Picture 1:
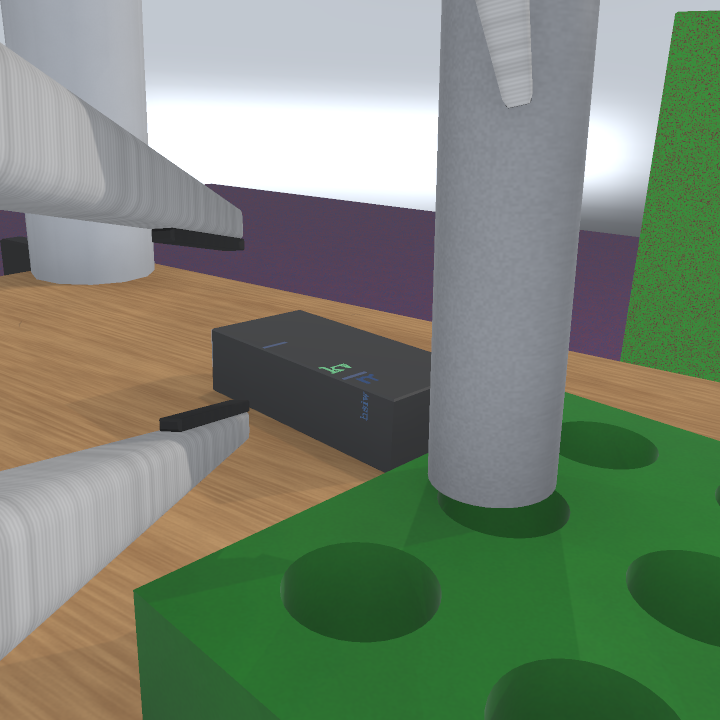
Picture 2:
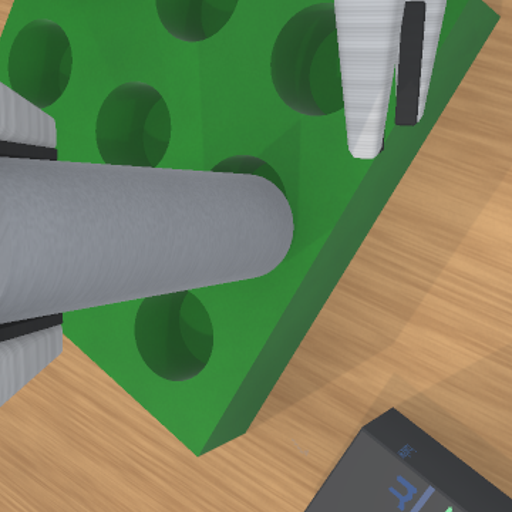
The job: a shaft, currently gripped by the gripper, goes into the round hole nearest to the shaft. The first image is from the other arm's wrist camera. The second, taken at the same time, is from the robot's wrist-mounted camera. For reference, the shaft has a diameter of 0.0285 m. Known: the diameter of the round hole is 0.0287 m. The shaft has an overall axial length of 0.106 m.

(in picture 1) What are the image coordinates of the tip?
(491, 476)
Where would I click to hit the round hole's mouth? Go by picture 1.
(502, 502)
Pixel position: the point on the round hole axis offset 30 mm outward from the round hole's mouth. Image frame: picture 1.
(517, 373)
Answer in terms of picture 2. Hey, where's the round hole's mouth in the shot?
(241, 206)
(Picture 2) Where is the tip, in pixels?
(245, 226)
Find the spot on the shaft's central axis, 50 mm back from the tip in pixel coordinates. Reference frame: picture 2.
(142, 232)
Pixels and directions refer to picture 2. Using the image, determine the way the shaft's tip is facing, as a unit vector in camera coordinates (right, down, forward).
[0.52, -0.07, 0.85]
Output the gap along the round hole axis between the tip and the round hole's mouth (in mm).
3 mm
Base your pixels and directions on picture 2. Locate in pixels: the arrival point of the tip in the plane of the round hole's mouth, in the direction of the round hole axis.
(250, 226)
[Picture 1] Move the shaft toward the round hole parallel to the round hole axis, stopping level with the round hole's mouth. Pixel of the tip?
(490, 488)
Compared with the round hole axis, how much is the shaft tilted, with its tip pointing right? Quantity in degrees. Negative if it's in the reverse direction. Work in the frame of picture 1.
2
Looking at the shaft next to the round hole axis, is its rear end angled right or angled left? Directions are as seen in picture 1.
Left
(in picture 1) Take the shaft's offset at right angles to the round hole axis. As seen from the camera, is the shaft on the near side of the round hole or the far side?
far
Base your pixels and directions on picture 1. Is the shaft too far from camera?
Yes
